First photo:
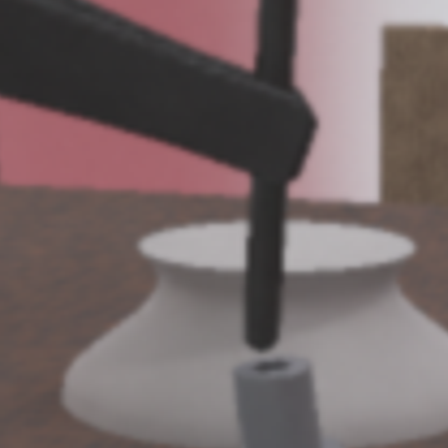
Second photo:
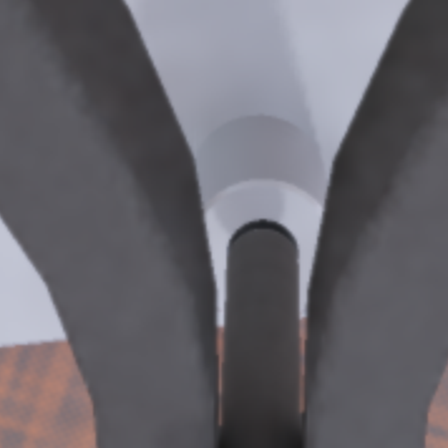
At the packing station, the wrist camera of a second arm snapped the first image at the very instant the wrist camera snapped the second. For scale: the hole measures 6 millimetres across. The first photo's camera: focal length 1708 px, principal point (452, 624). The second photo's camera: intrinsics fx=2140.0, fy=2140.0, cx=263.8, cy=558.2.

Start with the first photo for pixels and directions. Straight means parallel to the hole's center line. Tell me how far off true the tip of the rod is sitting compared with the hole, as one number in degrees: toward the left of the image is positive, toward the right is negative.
10°
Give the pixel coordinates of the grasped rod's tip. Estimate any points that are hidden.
(260, 351)
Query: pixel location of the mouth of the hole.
(271, 366)
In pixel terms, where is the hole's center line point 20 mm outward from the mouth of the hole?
(253, 234)
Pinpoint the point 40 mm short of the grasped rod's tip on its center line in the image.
(274, 76)
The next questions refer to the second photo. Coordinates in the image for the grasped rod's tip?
(262, 248)
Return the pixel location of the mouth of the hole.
(262, 254)
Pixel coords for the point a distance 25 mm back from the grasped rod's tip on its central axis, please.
(260, 416)
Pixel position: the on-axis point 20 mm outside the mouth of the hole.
(268, 339)
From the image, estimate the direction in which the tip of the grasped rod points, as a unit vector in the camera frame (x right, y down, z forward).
[0.01, -0.59, 0.81]
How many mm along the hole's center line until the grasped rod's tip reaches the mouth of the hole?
2.5 mm
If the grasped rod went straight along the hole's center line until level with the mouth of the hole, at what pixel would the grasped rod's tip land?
(262, 239)
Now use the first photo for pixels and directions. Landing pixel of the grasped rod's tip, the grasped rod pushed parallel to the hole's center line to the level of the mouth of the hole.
(262, 367)
